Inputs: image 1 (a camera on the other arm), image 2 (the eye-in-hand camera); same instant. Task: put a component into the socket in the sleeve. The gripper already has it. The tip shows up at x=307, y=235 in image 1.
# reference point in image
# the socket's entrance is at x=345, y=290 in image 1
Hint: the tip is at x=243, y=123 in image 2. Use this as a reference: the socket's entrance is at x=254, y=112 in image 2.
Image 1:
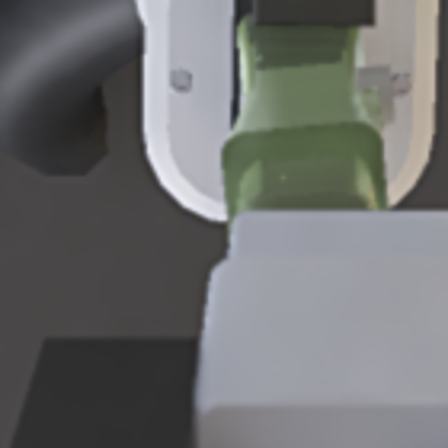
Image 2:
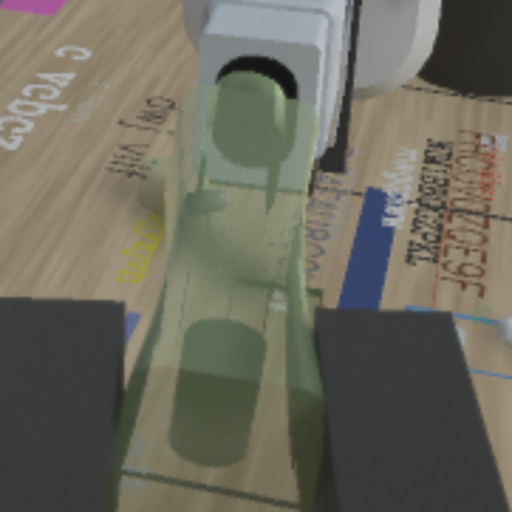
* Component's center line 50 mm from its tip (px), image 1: x=304, y=119
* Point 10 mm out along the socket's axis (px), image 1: x=344, y=250
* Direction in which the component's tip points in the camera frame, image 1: [0.02, 0.20, -0.98]
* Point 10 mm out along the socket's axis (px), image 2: x=246, y=139
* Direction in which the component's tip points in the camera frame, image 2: [0.06, -0.33, 0.94]
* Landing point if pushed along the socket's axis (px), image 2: x=255, y=87
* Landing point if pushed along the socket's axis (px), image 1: x=306, y=288
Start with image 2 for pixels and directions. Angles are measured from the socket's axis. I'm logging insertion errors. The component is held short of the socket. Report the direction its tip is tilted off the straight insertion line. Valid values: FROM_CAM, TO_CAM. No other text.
FROM_CAM
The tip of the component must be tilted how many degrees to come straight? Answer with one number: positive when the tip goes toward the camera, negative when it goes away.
+2°
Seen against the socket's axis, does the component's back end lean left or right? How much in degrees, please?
Right, 5°
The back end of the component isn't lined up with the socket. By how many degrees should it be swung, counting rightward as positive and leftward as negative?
-5°
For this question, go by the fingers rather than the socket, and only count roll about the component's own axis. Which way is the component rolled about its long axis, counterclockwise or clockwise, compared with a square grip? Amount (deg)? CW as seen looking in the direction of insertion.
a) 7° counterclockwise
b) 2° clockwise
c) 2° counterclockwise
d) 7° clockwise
d
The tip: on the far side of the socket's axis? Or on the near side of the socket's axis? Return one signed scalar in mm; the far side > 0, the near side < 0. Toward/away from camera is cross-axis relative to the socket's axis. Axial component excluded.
-4.0
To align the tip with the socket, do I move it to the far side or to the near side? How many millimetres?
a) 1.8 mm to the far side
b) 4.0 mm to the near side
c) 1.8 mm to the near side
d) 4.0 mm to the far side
d
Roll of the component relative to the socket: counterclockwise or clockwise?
Clockwise
